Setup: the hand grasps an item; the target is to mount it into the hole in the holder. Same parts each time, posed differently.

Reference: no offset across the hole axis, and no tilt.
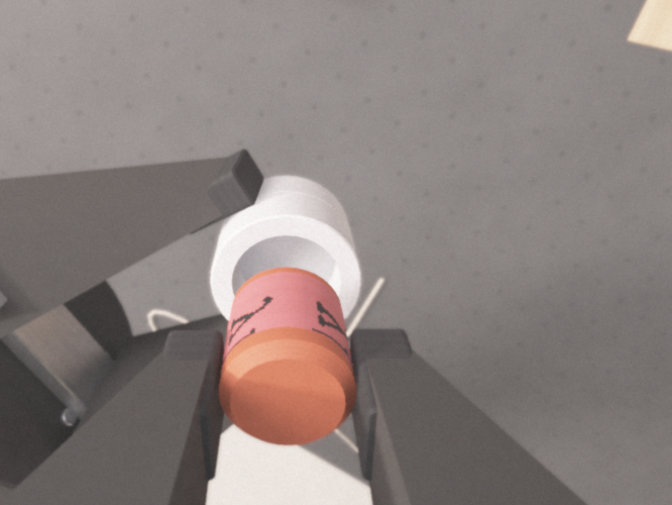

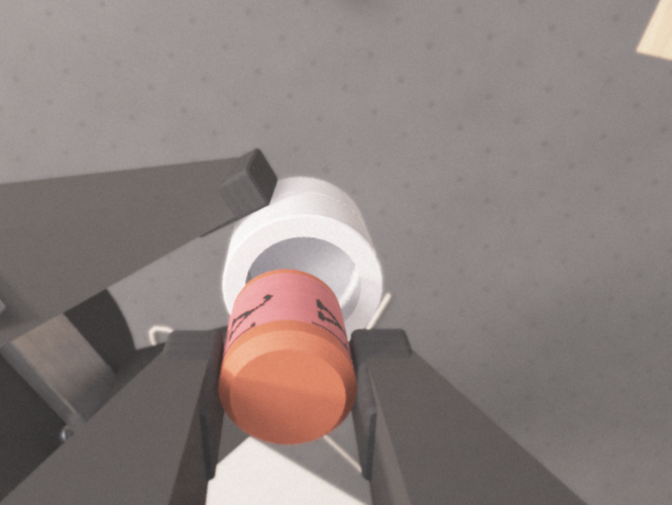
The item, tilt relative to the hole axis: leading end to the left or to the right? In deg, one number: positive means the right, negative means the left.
0
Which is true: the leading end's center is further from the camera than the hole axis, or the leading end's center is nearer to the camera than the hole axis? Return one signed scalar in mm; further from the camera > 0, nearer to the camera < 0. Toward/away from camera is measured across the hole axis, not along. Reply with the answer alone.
3.7
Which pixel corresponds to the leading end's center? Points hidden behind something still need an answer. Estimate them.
[286, 313]
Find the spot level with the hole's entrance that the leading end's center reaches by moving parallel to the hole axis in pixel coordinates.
[286, 305]

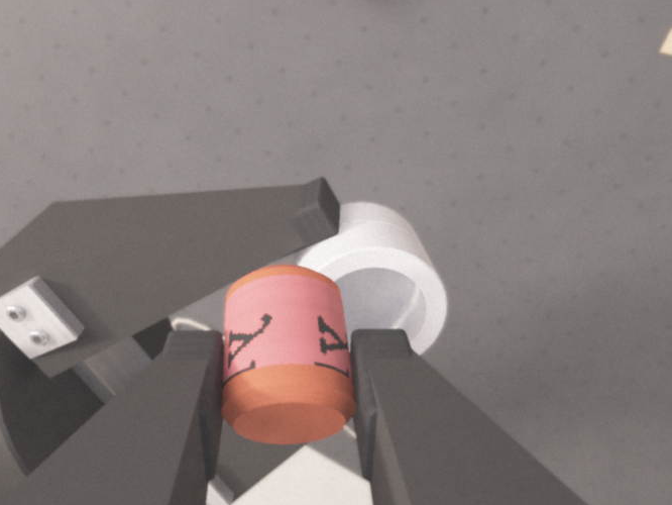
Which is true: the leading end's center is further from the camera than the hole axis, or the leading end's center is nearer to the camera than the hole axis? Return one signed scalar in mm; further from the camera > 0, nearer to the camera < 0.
-14.2
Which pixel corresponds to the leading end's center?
[283, 292]
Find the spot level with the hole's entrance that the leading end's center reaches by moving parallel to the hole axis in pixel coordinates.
[283, 270]

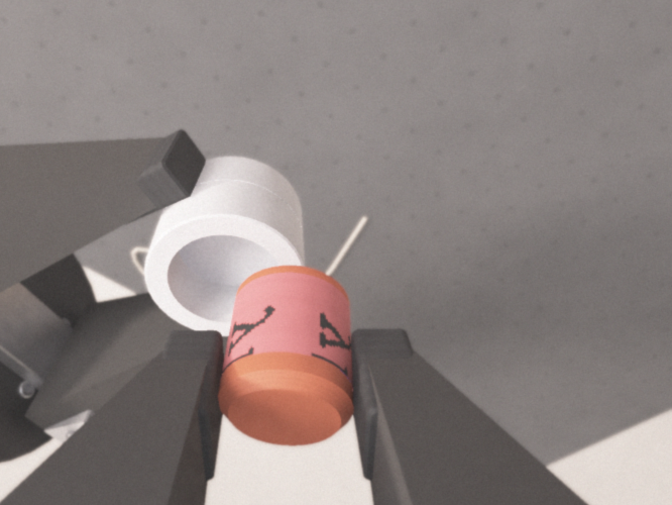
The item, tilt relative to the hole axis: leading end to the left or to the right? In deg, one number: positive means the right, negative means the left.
4
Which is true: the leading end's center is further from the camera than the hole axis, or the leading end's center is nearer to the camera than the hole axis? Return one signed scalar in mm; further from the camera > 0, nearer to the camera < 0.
-1.2
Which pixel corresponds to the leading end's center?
[292, 296]
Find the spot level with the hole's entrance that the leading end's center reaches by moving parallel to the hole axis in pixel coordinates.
[292, 280]

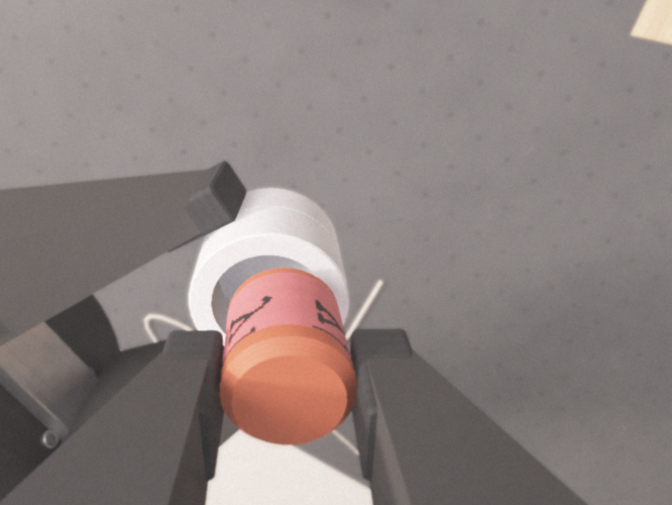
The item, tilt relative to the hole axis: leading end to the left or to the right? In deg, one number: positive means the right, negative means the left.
-2
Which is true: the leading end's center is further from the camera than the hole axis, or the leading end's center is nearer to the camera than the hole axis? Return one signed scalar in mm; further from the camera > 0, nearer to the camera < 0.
-0.1
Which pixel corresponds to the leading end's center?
[283, 311]
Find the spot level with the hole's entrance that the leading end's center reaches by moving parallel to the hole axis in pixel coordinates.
[283, 305]
